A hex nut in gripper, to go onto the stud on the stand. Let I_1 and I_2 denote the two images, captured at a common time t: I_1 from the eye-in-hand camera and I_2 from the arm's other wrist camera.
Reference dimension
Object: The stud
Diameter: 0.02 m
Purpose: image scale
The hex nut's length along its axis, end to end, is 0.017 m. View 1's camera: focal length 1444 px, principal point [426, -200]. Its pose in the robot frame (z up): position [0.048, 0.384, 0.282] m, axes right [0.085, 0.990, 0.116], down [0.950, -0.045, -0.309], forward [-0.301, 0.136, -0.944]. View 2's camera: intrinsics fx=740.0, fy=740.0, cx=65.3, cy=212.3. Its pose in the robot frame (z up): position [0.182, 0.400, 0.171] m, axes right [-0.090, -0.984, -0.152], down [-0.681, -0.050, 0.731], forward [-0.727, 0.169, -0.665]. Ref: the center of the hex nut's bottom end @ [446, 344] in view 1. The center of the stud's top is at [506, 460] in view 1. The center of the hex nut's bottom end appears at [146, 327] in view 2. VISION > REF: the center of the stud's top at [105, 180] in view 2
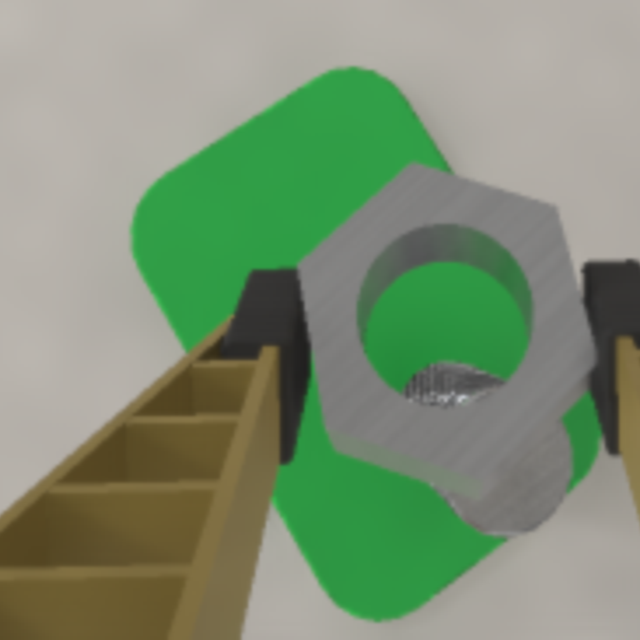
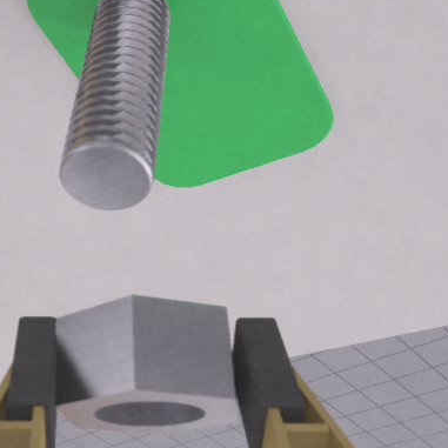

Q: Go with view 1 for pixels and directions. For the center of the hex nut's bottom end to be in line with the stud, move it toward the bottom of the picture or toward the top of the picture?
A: down

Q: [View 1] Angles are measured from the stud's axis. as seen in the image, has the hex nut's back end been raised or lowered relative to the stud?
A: it's been raised.

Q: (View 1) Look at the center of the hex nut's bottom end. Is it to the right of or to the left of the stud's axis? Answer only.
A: left

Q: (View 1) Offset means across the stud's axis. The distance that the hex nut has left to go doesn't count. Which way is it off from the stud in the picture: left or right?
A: Left

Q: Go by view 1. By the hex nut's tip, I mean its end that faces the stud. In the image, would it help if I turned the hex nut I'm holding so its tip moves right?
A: No
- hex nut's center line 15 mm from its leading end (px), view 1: [445, 316]
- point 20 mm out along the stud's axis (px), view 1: [532, 479]
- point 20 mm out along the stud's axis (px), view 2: [92, 255]
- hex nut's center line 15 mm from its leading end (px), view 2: [148, 403]
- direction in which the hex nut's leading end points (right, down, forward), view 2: [0.02, -0.88, 0.47]
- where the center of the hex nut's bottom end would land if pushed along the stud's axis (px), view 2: [154, 238]
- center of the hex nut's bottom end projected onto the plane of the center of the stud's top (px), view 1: [425, 336]

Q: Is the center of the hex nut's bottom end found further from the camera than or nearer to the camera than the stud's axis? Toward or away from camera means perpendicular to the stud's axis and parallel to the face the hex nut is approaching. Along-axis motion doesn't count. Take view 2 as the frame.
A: further

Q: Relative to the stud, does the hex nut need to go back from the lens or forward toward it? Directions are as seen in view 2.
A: Forward toward the lens, 15.9 mm.

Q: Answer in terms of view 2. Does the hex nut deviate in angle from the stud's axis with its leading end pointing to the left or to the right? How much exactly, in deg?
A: left, 8°

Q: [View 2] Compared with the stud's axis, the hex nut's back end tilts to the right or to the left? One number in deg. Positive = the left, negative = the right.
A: -8
